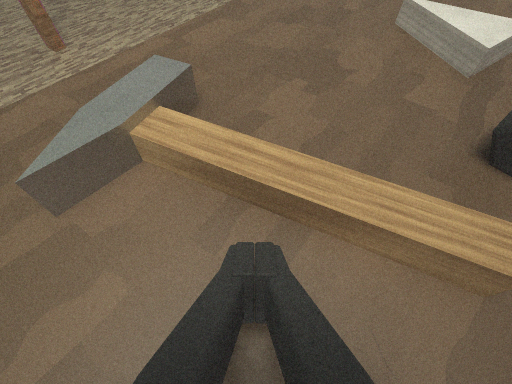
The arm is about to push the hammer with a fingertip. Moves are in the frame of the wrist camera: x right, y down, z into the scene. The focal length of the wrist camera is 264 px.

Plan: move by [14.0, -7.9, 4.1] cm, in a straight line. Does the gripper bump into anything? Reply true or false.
true

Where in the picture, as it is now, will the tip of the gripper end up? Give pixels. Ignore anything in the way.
[495, 108]

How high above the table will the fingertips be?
2.7 cm
